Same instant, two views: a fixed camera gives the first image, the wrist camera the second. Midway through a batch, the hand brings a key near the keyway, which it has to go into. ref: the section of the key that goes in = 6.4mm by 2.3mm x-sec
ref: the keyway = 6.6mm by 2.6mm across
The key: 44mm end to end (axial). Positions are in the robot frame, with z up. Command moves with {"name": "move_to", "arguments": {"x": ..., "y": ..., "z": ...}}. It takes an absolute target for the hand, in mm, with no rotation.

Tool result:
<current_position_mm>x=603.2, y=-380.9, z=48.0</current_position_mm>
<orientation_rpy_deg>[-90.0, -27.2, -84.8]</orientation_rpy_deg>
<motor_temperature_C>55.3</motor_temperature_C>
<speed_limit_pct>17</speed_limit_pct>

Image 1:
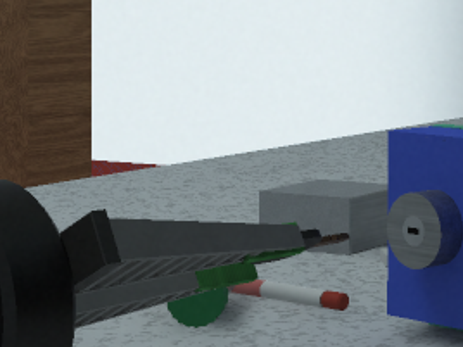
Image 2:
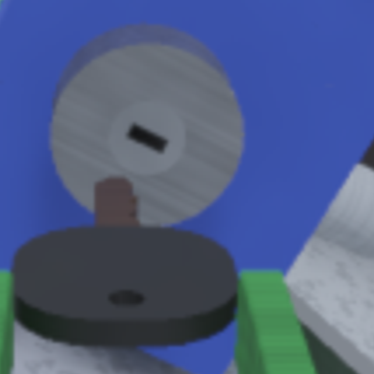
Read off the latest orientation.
[-90.0, -27.2, -84.8]
